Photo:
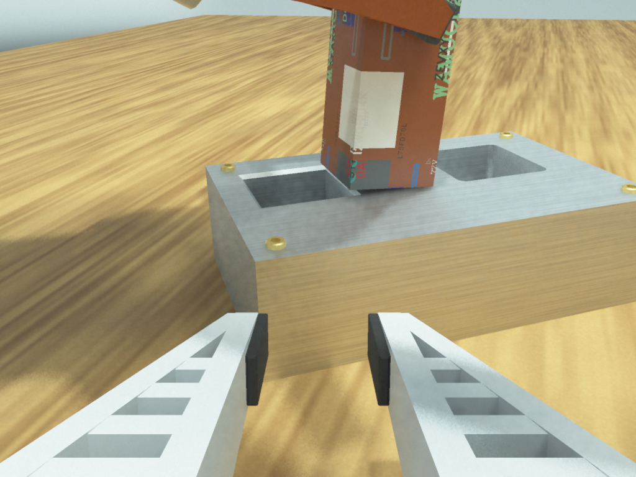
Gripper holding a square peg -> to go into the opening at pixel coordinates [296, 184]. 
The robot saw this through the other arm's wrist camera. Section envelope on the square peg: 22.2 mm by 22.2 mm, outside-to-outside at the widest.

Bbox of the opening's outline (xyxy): [242, 165, 356, 206]

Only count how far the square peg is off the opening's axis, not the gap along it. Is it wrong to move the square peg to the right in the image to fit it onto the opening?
Yes

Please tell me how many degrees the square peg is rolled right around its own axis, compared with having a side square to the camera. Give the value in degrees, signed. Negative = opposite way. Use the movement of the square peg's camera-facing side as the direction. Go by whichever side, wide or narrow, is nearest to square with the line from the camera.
+25
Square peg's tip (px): [374, 174]
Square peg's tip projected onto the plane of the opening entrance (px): [374, 178]

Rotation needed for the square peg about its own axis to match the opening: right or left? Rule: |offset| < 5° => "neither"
neither
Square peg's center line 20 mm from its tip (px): [383, 96]

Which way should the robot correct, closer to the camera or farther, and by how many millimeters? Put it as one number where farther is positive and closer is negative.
-4 mm

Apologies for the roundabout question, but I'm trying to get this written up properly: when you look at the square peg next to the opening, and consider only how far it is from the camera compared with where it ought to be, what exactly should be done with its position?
Move it closer to the camera
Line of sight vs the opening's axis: 70°

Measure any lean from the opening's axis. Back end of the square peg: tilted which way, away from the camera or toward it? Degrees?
Away from the camera, 2°

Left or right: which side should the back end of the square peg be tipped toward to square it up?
Left

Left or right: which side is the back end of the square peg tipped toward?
Right
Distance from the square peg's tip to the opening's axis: 20 mm
